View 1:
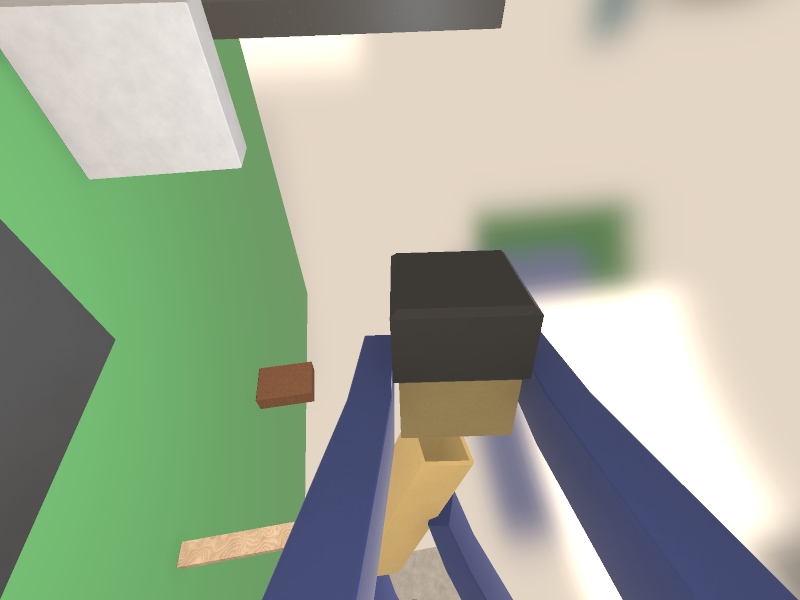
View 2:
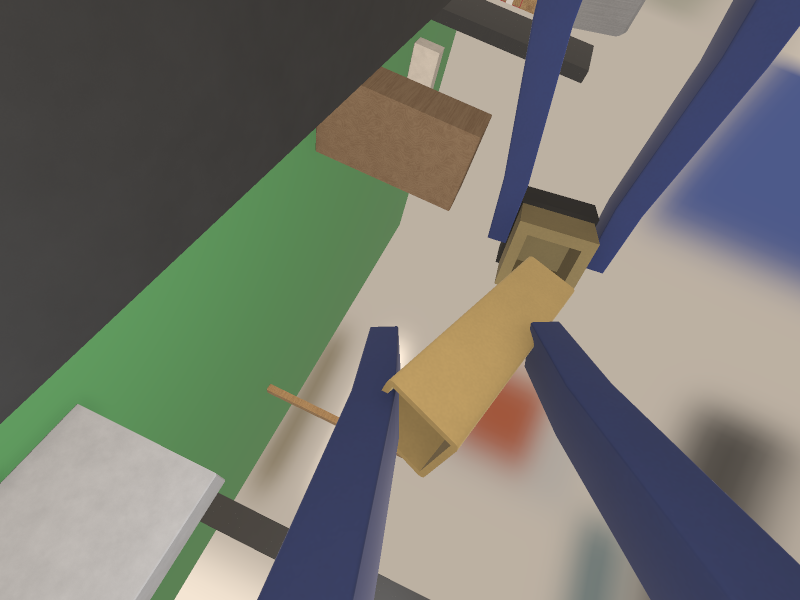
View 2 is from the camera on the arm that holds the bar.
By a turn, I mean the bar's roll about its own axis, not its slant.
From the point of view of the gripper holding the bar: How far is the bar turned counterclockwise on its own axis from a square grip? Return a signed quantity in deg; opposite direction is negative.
-29
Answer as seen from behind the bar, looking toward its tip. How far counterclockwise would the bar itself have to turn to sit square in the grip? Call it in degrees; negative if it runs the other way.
29
